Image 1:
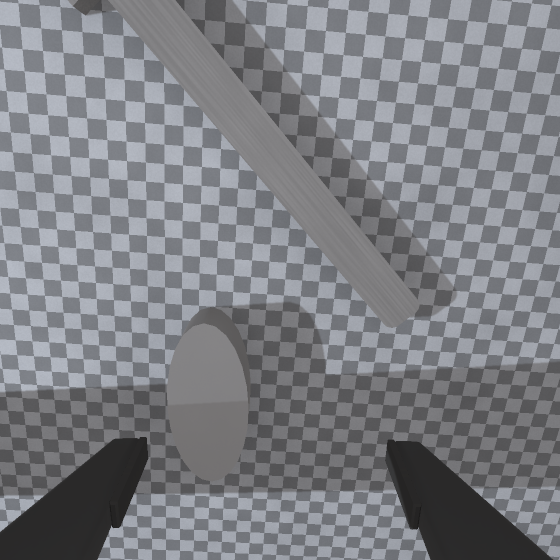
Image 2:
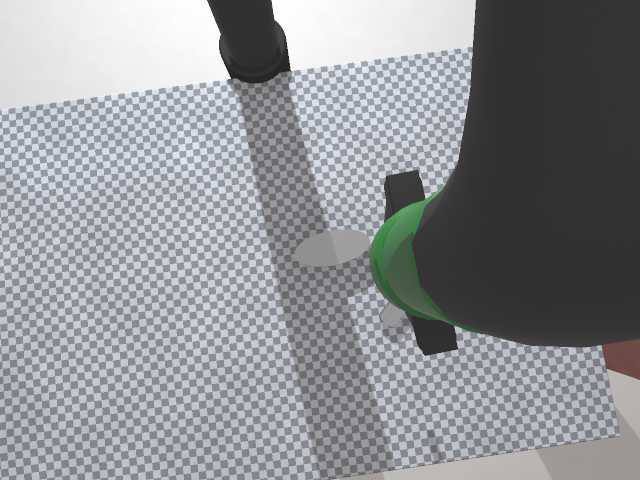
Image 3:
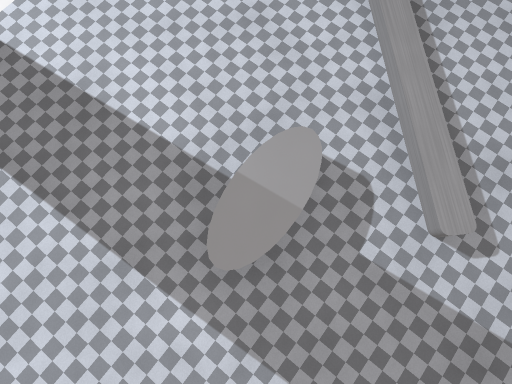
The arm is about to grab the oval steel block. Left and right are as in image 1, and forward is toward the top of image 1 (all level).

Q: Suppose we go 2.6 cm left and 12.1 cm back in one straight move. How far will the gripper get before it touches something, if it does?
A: All the way
